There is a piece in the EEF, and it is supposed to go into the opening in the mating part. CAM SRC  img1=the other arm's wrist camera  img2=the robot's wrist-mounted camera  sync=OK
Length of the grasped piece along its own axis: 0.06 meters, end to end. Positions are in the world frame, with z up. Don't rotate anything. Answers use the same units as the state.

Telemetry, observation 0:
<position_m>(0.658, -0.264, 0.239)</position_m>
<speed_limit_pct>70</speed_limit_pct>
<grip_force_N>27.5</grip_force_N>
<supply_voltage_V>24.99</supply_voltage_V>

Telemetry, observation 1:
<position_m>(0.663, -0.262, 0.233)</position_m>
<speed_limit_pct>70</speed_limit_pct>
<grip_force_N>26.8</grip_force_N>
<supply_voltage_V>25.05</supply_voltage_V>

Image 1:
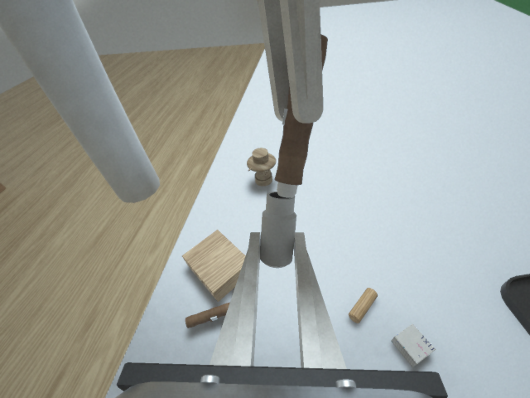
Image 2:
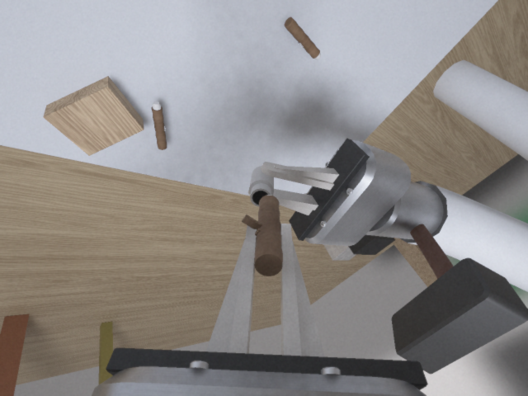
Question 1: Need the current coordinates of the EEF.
(0.663, -0.262, 0.233)
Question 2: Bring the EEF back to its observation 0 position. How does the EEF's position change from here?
(-0.005, -0.002, 0.006)
